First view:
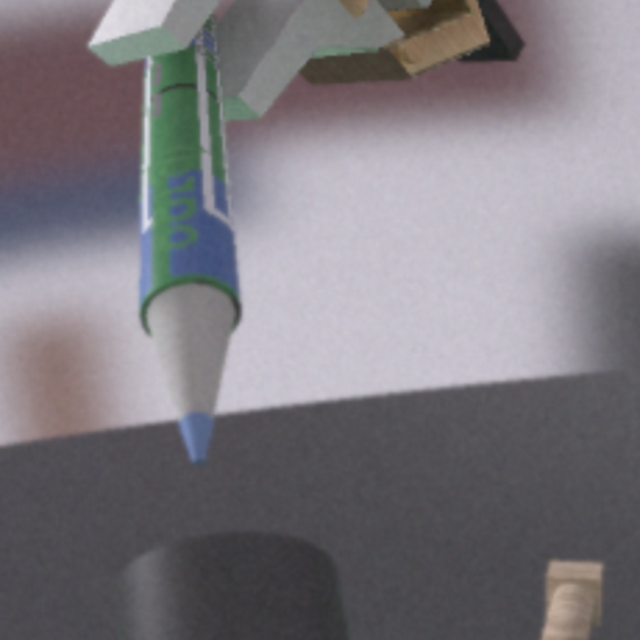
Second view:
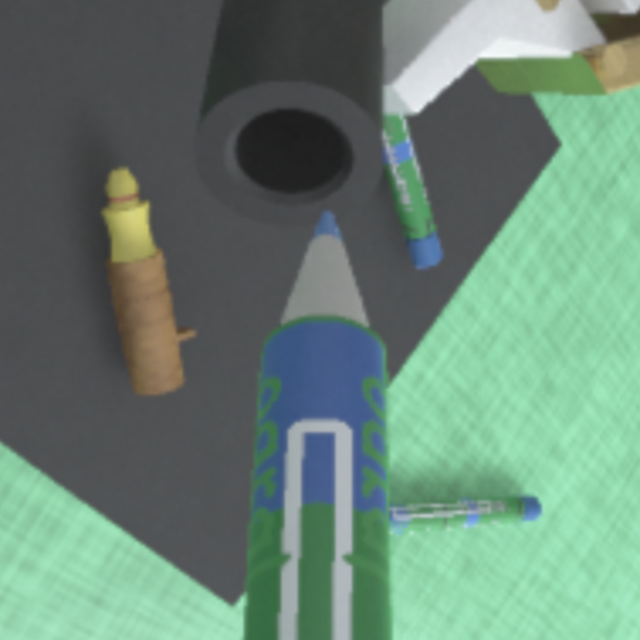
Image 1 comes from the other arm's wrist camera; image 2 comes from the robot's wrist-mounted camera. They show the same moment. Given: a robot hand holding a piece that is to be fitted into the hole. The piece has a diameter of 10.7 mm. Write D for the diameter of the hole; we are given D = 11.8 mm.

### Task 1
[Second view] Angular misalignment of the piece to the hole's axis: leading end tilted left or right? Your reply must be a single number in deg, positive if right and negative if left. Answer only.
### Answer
-1
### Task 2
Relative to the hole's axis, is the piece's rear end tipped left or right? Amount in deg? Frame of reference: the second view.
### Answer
1° right
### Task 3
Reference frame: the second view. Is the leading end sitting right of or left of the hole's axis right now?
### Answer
Right
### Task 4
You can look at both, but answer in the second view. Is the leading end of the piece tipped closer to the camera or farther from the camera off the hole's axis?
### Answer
Farther
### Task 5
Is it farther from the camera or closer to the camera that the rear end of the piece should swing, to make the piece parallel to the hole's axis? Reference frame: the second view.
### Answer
Farther
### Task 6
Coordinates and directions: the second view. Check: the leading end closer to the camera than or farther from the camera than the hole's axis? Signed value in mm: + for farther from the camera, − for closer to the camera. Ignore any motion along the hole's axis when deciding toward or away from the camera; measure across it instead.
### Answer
-2.1
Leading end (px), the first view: [198, 462]
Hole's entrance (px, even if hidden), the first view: [227, 589]
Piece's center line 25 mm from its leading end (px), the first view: [189, 272]
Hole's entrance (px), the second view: [289, 157]
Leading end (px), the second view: [327, 215]
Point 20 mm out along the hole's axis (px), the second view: [277, 294]
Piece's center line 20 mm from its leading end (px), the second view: [323, 371]
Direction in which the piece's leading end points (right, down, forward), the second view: [0.00, -0.85, 0.53]
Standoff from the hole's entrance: 11.0 mm
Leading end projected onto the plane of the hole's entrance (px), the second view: [330, 145]
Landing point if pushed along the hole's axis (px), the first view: [207, 567]
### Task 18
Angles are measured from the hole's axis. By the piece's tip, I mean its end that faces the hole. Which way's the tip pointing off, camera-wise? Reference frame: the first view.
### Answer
Away from the camera.
